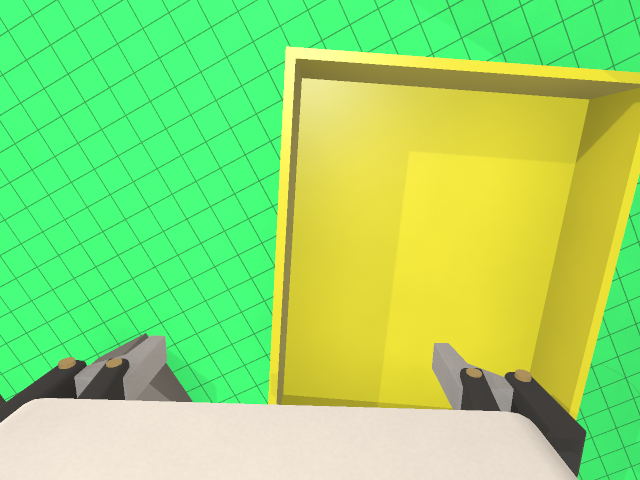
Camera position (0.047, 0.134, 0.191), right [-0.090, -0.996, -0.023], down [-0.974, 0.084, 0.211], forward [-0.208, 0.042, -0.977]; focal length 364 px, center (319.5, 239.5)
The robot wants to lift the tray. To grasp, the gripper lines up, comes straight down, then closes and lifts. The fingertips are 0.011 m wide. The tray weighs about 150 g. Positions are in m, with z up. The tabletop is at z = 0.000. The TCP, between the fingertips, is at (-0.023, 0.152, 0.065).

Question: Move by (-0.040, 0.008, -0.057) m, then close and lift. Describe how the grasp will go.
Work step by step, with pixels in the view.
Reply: Open fingertips: (209, 363) and (391, 368)
Their height above the table: 0.008 m
Way in: clear.
The fingers overlap it by 0.030 m from their tips.
Width at the pads: 0.004 m
Once gripped, the pads press on it head-on.
Weight: about 150 g
Center of mass: (425, 265), 0.097 m horizontally from the middle of where it's gripped
The pads can hold that.
Answer: It's held firmly, and lifts cleanly.
